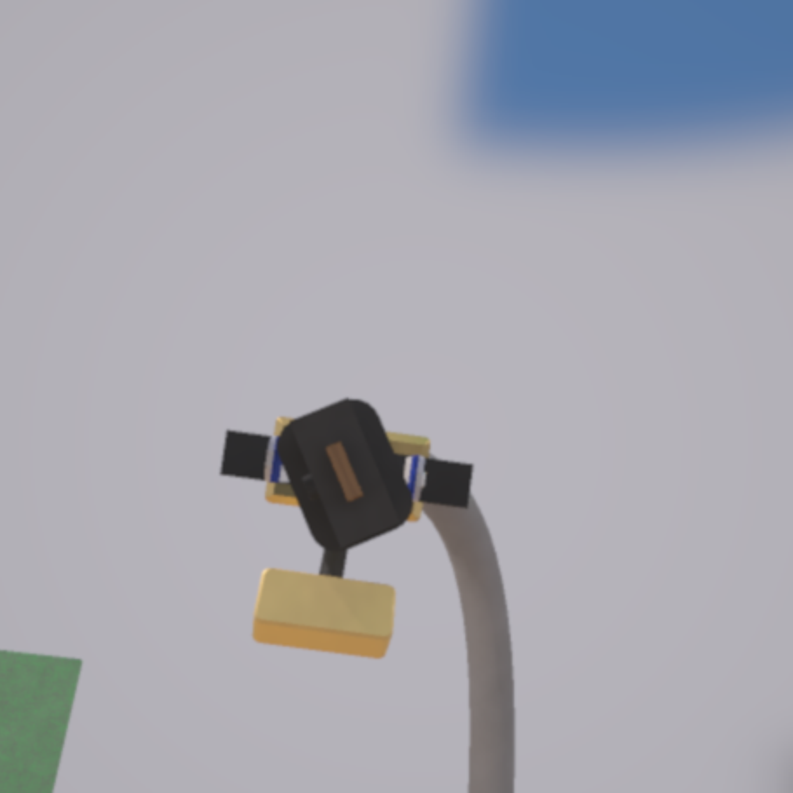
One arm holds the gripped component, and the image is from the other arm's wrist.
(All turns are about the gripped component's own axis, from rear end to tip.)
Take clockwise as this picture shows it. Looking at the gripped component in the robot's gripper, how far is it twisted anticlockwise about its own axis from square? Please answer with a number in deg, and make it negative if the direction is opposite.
+30
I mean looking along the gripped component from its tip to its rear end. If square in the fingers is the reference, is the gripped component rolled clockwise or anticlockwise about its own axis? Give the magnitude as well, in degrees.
Anticlockwise, 30 degrees
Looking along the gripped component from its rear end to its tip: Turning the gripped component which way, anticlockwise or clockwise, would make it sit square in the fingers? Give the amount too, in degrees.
Anticlockwise, 30 degrees
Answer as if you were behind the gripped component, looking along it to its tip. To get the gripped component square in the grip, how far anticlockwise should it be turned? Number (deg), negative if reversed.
+30
